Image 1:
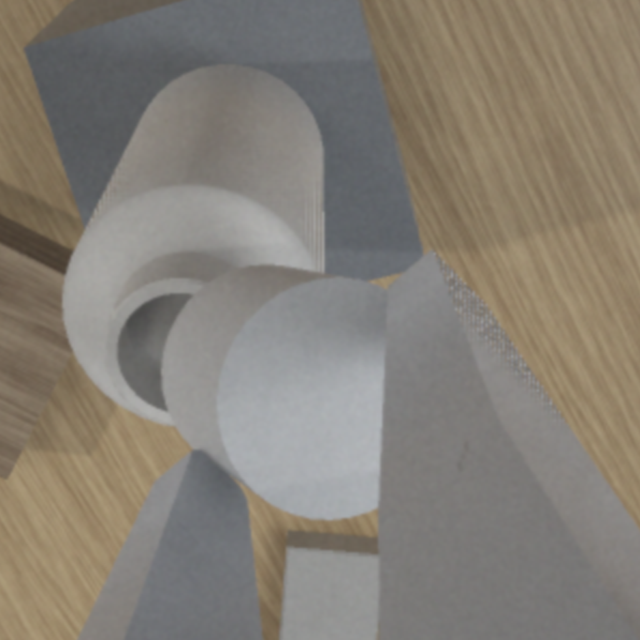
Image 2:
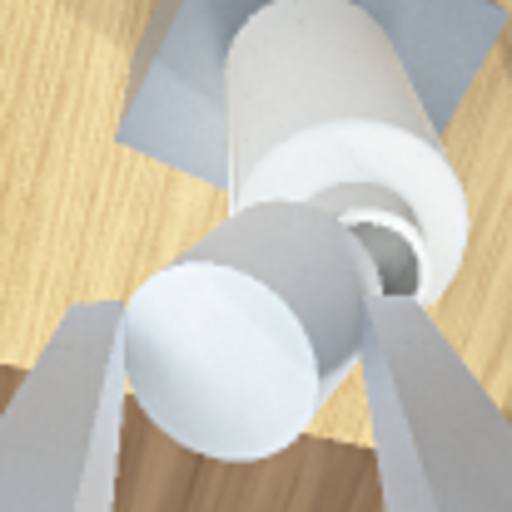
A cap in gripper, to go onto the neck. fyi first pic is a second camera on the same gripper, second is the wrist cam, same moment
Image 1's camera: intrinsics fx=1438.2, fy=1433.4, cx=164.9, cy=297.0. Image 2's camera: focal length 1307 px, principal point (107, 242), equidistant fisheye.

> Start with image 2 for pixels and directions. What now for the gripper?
Tilt the cap's tail end 24 degrees right and 8 degrees farther from the camera, pivoting on its leading end. Move the cap 10 mm right and 7 mm farther from the camera. Then slide it straight on.
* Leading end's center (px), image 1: (263, 369)
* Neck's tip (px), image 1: (182, 354)
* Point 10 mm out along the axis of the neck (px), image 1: (174, 385)
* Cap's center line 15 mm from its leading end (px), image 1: (305, 387)
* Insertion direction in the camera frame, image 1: [0.10, -0.35, 0.93]
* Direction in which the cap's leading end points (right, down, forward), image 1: [-0.24, -0.08, 0.97]
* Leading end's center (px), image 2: (292, 290)
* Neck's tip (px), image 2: (361, 277)
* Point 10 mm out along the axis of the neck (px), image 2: (369, 308)
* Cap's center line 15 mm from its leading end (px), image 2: (246, 334)
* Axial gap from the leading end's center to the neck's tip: 14 mm
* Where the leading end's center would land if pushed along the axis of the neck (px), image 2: (286, 248)
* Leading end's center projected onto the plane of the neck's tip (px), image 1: (267, 328)
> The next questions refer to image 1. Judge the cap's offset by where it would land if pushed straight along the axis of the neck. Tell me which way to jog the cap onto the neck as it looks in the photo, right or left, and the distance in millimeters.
Left, 10 millimeters
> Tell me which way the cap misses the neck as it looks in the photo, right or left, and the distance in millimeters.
Right, 10 millimeters
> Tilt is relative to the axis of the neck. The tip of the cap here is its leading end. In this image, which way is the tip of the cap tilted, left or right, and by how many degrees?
Left, 17 degrees
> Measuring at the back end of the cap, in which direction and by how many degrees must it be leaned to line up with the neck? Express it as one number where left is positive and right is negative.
+17°
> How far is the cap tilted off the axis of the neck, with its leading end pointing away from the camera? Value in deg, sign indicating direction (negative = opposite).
19
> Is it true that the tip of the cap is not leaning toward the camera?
Yes
